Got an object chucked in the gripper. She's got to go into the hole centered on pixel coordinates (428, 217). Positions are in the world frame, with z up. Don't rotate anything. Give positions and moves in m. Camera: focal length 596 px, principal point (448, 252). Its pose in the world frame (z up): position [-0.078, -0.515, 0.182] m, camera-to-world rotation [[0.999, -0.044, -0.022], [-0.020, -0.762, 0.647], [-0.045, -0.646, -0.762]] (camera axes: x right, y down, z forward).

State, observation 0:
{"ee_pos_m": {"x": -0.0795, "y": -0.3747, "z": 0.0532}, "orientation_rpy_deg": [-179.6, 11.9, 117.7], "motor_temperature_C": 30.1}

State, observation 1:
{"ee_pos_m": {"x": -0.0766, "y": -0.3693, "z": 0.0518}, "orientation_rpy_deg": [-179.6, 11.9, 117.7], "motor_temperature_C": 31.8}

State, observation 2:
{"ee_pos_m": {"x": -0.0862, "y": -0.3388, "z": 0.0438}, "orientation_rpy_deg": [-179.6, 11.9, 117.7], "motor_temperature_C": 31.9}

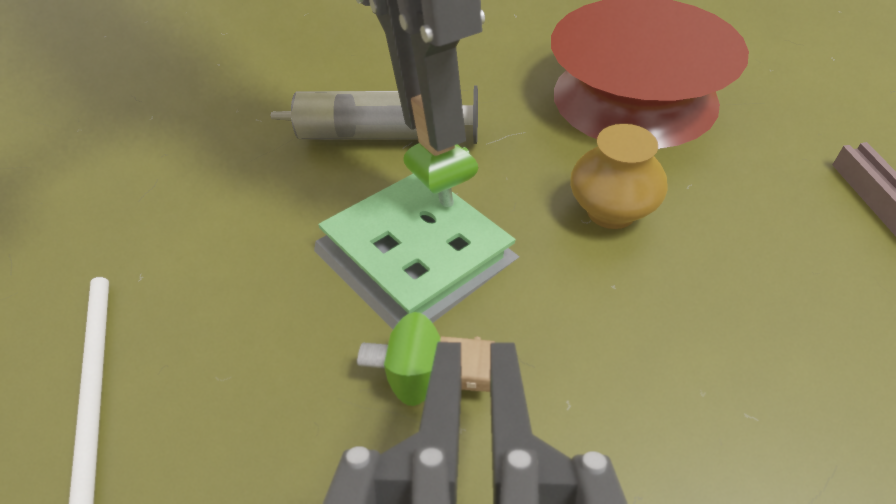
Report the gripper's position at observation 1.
{"x": -0.0766, "y": -0.3693, "z": 0.0518}
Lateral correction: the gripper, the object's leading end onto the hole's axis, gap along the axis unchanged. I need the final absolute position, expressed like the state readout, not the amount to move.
{"x": -0.0936, "y": -0.3449, "z": 0.0446}
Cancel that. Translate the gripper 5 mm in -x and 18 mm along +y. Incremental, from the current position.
{"x": -0.0050, "y": 0.0180, "z": 0.0000}
